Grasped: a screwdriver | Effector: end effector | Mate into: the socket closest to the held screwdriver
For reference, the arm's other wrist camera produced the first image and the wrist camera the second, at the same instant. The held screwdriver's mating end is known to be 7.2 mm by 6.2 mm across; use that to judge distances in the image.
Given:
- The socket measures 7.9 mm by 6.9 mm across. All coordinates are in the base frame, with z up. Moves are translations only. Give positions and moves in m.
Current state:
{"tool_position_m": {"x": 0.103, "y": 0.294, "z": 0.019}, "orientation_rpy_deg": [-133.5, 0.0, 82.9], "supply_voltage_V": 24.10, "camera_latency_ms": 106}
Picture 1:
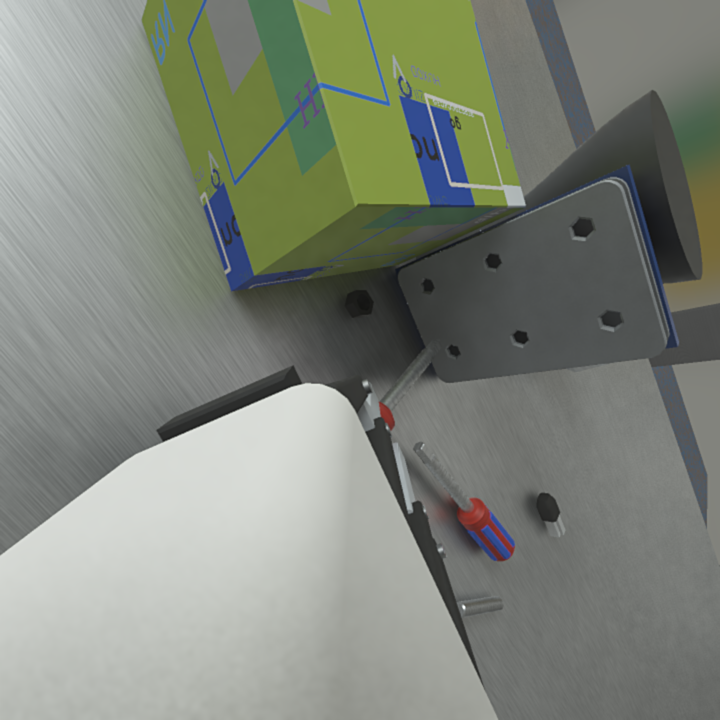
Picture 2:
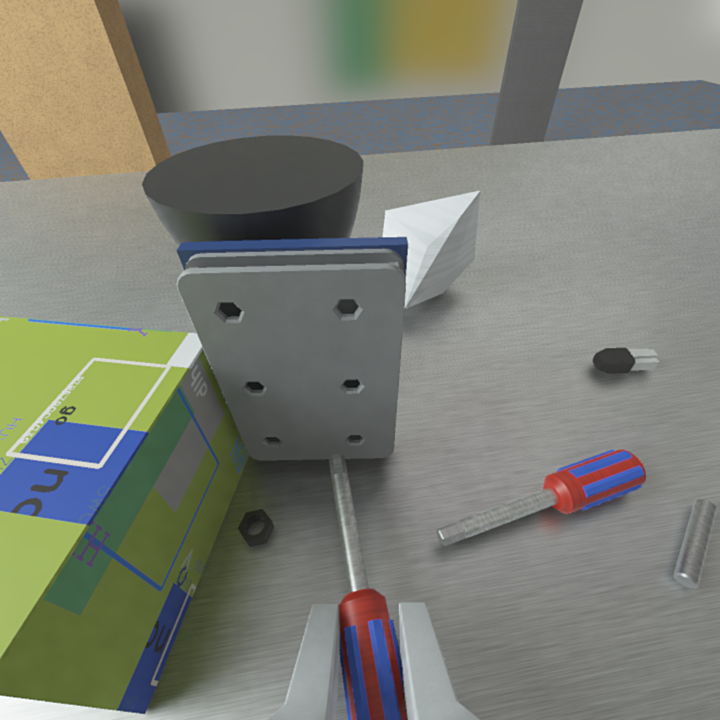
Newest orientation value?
[-133.5, 0.0, 82.9]
